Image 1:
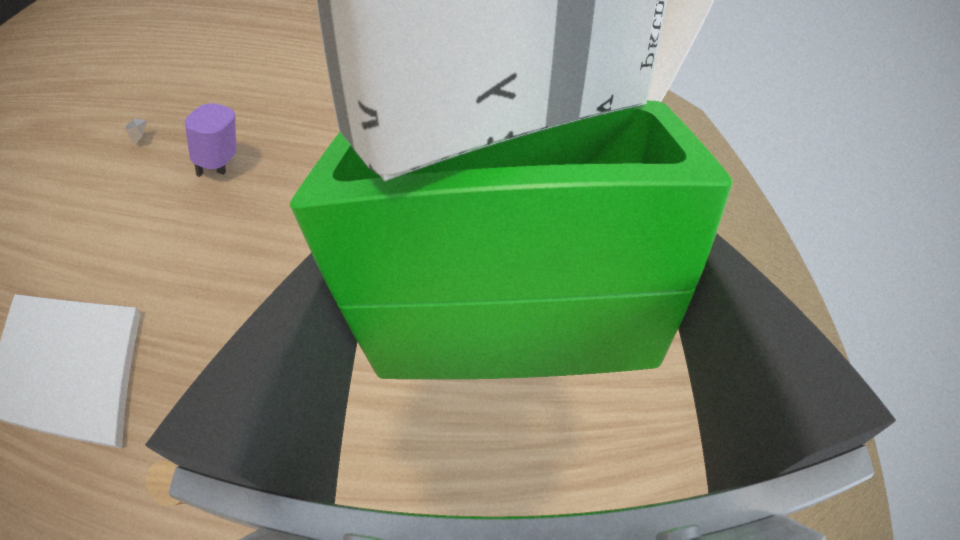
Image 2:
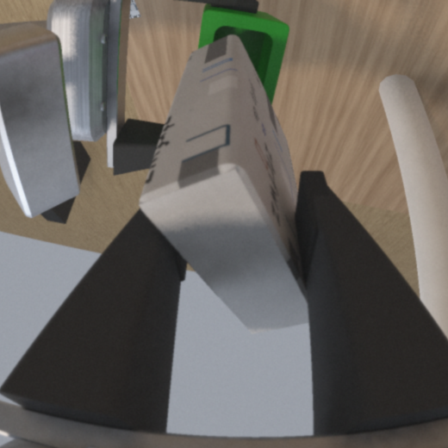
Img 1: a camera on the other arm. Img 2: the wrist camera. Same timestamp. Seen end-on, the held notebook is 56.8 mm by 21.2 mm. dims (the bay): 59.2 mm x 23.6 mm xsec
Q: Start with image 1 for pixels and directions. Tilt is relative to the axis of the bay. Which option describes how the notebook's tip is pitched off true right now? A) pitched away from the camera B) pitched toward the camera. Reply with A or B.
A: A
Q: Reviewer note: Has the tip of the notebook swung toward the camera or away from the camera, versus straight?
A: The tip has swung 3° away from the camera.
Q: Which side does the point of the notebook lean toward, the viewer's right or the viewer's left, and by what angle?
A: The viewer's left, 6°
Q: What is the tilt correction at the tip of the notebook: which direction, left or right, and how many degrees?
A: Right, 6°
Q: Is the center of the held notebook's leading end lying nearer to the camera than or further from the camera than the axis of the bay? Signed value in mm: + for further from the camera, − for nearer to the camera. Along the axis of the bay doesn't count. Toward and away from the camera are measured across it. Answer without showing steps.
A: +3.7
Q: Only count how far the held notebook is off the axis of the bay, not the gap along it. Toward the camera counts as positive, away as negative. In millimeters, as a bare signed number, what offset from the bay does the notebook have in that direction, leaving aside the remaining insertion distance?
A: -3.7
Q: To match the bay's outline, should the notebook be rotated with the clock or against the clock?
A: with
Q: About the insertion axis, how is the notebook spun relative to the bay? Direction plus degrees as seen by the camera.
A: CCW 35°
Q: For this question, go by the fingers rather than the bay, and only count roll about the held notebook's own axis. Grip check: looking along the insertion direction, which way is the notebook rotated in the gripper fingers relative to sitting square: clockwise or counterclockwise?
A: Counterclockwise
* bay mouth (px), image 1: (507, 134)
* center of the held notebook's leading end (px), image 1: (508, 108)
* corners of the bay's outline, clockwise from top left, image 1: (363, 125), (648, 108), (694, 164), (325, 184)
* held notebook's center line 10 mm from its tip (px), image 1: (511, 55)
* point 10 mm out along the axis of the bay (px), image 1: (503, 79)
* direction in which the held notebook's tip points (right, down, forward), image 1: [-0.01, 0.68, 0.73]
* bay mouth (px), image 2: (233, 96)
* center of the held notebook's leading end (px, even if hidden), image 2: (242, 101)
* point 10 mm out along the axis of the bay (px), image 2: (234, 104)
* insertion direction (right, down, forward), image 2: [0.01, -0.67, 0.74]
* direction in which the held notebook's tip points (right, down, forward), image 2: [0.07, -0.74, 0.67]
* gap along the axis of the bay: 3.5 mm
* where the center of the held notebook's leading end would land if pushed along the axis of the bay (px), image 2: (241, 98)
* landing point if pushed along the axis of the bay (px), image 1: (509, 125)
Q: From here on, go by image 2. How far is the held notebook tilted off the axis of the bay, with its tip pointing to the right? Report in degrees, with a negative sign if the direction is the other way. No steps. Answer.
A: +5
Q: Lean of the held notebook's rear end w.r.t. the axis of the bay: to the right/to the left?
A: left
